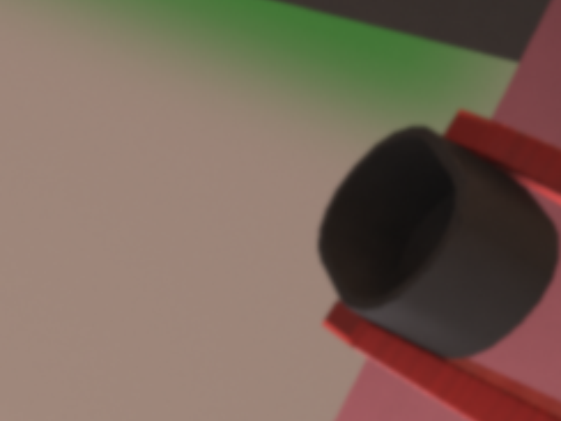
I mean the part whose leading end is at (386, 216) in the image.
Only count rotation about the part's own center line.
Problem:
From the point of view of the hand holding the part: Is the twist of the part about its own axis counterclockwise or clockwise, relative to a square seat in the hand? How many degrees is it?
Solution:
16° counterclockwise
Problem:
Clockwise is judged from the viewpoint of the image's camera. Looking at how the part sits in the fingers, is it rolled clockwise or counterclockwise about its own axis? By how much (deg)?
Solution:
16° clockwise
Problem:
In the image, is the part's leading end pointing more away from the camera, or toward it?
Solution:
Toward
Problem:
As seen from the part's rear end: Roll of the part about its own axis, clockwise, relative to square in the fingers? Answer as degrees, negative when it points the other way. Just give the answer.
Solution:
-16
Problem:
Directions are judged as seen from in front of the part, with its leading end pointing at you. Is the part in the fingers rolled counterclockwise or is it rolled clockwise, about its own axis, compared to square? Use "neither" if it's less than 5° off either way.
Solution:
Clockwise
